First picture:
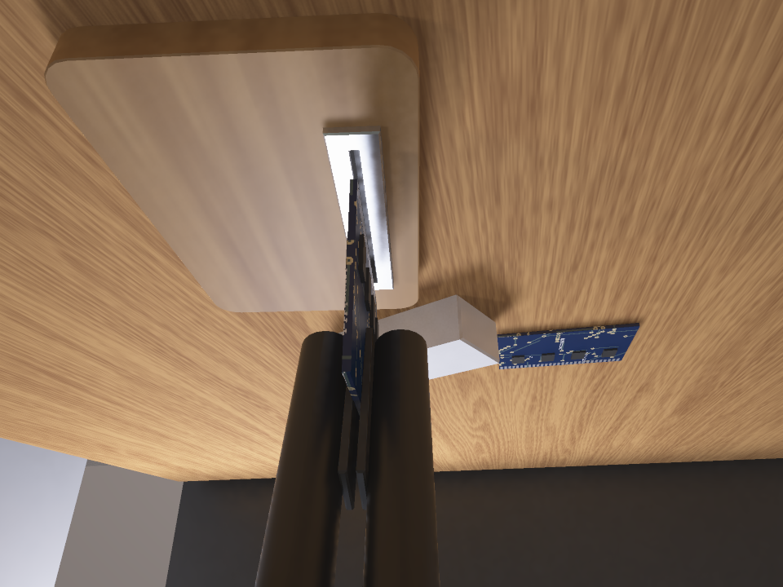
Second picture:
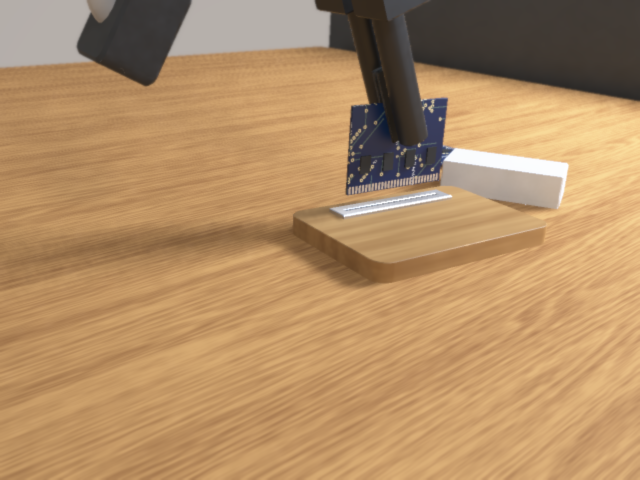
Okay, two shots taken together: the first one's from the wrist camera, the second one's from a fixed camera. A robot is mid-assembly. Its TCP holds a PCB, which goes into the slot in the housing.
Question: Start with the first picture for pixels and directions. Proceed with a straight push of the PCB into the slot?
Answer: Yes. It's lined up and straight, so slide it straight in.
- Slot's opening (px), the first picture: [366, 229]
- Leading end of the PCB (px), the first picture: [366, 252]
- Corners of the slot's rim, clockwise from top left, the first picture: [349, 152], [358, 152], [377, 281], [371, 281]
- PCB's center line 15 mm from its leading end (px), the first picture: [364, 304]
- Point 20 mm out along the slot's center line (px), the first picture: [364, 295]
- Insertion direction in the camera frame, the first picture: [0.00, -0.88, 0.47]
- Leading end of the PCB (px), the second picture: [394, 187]
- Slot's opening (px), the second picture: [393, 201]
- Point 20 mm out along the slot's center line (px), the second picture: [396, 163]
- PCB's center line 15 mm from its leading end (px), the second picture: [396, 158]
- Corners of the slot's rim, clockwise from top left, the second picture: [345, 209], [434, 193], [437, 194], [347, 210]
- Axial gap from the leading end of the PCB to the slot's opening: 7.5 mm
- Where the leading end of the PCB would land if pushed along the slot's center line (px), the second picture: [392, 201]
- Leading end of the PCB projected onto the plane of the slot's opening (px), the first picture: [366, 229]
